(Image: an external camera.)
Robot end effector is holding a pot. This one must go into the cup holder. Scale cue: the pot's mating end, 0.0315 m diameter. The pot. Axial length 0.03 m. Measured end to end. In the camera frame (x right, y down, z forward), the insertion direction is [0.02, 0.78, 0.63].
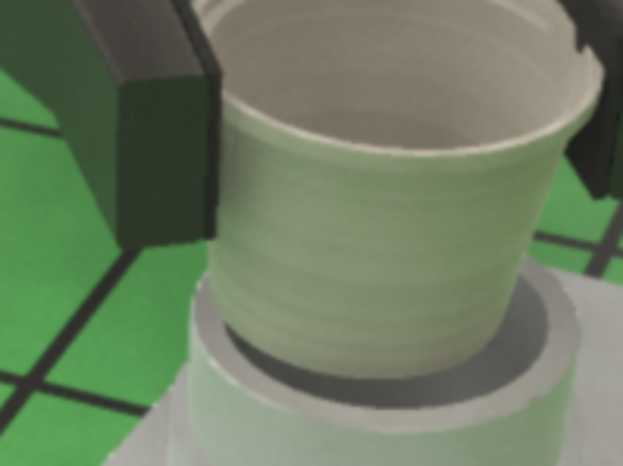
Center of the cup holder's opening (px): x=384, y=314
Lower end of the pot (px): x=355, y=291
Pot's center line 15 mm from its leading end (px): x=373, y=172
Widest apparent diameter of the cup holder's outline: 327 px
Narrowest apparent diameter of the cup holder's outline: 181 px
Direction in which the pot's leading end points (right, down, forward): [-0.03, 0.76, 0.64]
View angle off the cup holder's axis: 56°
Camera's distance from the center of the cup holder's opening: 26.8 cm
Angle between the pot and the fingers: 92°
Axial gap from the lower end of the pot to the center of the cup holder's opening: 1.2 mm
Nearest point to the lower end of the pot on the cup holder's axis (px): x=385, y=304
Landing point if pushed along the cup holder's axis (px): x=355, y=300

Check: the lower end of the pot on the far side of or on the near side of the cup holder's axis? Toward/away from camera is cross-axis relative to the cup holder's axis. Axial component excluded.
Far side

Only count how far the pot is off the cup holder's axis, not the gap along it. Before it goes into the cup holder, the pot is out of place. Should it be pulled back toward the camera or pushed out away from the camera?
Pulled back

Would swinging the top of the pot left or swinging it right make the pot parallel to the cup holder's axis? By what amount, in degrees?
3° left

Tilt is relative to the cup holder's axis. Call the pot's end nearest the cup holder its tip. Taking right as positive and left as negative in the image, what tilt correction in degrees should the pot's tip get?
3°
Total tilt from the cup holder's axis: 3°
